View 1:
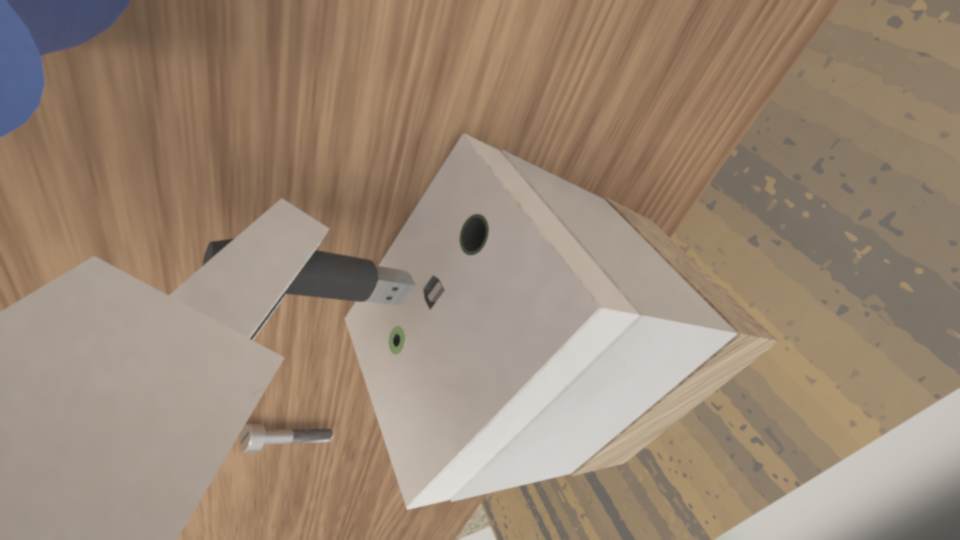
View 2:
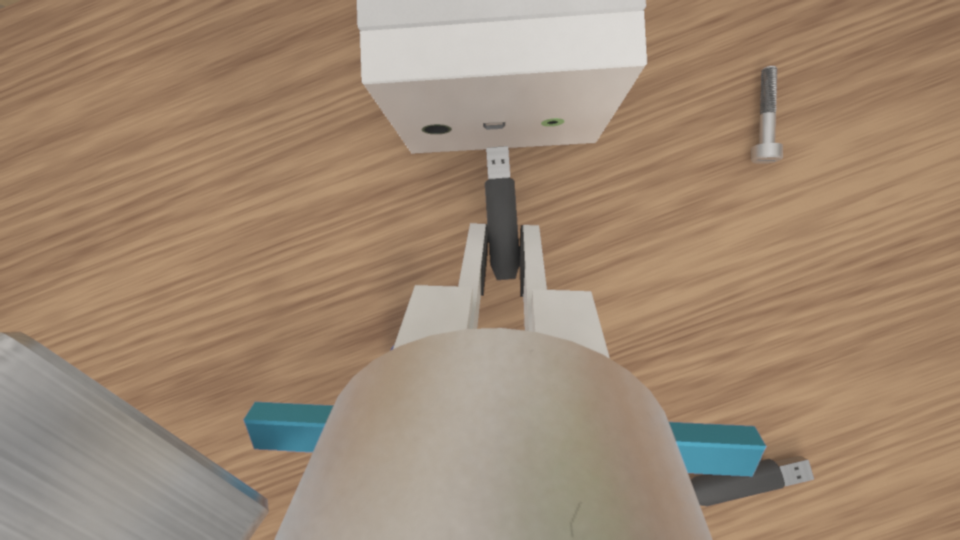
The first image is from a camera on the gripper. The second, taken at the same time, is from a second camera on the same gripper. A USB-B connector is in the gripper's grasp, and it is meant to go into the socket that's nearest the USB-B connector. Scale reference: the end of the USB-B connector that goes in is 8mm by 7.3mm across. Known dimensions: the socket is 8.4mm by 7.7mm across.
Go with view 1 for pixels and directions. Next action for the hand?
Shift the USB-B connector 1 mm to the near side. Then push it straight in.
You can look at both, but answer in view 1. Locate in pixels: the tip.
[405, 286]
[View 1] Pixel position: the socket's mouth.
[432, 291]
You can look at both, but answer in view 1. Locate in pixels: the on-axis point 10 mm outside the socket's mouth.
[404, 286]
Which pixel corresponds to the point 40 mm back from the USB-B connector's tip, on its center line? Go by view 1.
[255, 265]
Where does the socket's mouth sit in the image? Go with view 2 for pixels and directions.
[494, 126]
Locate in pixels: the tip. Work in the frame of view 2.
[497, 149]
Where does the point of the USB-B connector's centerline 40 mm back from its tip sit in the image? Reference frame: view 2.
[504, 254]
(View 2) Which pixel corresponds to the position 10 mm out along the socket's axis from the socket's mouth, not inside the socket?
[495, 152]
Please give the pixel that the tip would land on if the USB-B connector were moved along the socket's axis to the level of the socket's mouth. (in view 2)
[496, 126]
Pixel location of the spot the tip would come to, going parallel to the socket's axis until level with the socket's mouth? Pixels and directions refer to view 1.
[430, 290]
